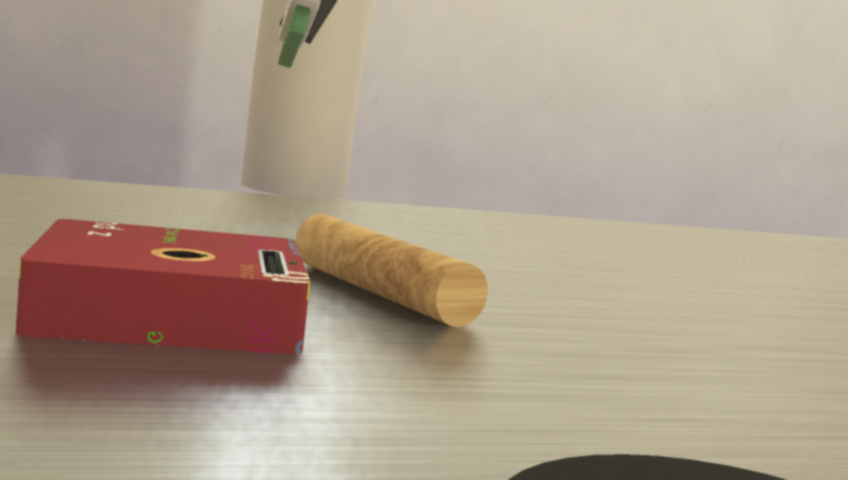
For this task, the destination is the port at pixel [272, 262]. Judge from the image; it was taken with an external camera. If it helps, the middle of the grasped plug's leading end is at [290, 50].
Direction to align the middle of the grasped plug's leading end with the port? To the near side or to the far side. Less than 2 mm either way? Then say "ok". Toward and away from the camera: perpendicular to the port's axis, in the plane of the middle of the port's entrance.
Near side
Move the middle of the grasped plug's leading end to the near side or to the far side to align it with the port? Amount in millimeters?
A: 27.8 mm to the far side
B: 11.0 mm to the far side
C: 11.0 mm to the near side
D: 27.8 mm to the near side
D
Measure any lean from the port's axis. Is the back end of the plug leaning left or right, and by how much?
Right, 9°
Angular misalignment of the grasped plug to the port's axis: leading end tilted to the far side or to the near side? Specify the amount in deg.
18 degrees to the near side
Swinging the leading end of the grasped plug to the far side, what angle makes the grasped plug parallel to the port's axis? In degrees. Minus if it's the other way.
18
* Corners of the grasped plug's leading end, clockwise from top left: [289, 30], [304, 34], [290, 68], [277, 64]
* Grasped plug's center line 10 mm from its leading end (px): [299, 17]
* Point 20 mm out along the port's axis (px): [280, 185]
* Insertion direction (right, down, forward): [-0.12, 0.98, 0.15]
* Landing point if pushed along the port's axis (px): [271, 243]
